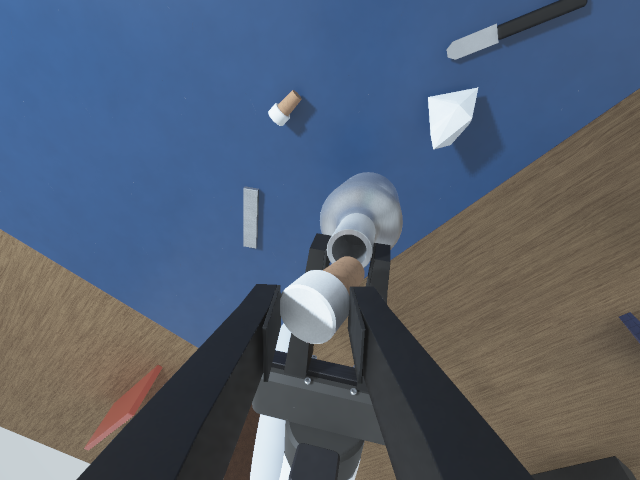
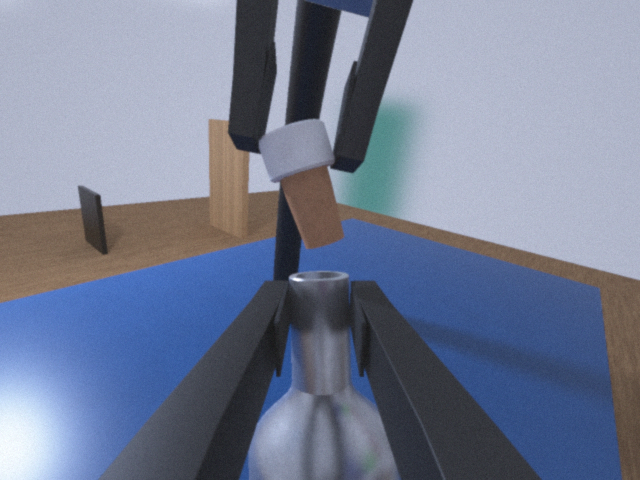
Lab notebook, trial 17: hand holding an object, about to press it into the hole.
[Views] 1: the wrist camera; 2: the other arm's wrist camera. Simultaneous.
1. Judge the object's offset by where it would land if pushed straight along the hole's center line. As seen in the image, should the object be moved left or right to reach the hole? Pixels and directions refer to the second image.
Left

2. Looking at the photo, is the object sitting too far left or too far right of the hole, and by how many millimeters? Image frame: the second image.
Too far right, 2.8 mm

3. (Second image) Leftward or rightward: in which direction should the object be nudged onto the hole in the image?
Leftward

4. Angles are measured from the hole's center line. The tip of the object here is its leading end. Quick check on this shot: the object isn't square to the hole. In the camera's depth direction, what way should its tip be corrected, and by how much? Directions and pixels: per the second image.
Toward the camera, 6°

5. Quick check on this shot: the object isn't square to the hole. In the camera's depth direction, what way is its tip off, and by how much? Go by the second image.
Away from the camera, 6°

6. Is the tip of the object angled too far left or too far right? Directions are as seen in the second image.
Too far right

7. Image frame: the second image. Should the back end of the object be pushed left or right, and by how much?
Right, 16°

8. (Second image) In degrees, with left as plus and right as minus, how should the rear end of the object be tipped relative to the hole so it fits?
-16°

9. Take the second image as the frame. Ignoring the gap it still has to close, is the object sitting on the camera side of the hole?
Yes
